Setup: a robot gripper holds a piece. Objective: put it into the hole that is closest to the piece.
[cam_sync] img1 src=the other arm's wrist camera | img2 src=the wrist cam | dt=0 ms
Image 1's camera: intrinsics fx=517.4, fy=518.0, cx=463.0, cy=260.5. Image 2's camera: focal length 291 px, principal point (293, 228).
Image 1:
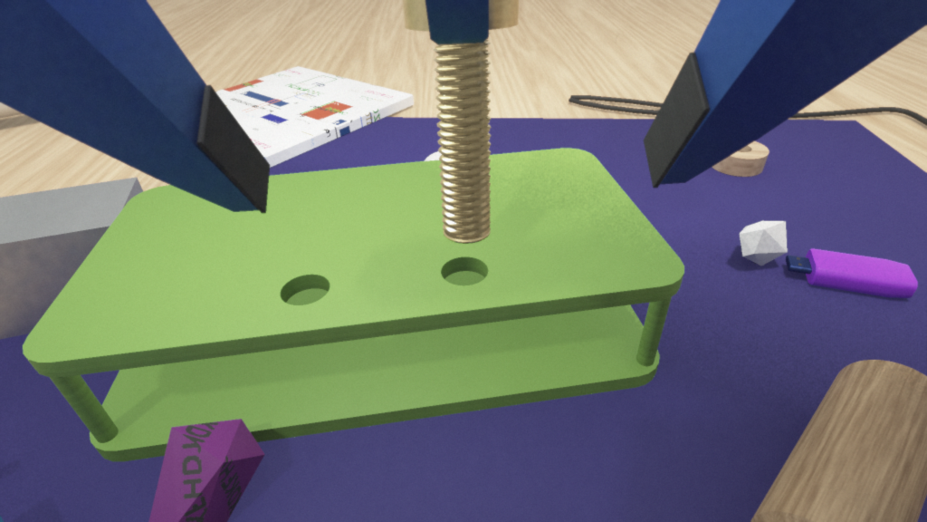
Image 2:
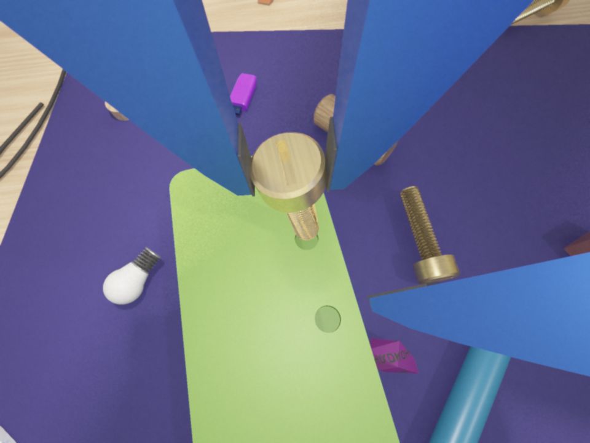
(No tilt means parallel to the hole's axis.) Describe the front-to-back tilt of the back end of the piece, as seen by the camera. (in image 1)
Leaning away from the camera

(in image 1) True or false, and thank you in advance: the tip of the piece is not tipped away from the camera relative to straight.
True

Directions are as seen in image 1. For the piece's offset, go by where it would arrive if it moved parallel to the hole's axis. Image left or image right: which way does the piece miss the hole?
Image right

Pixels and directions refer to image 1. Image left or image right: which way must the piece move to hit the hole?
Image left
